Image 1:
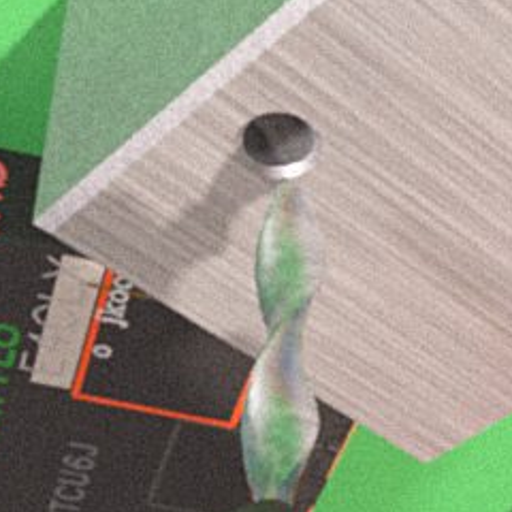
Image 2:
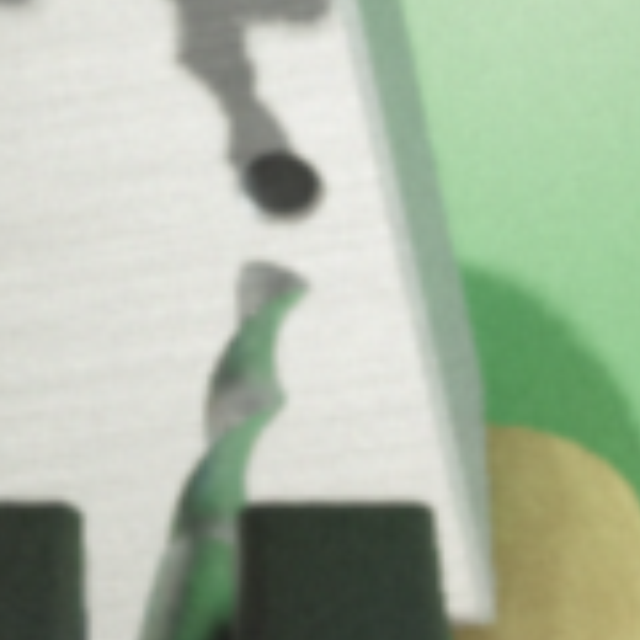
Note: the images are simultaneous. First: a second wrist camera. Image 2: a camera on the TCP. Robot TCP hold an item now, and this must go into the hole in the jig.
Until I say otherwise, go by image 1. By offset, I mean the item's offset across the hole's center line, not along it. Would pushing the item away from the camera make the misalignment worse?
No

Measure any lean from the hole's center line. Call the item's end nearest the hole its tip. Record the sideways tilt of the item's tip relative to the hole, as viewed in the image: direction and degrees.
Right, 2°

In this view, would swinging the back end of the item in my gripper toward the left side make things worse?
Yes

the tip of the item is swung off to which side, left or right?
right

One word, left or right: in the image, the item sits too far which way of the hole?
right

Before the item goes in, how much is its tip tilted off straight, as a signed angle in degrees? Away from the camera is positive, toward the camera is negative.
-8°
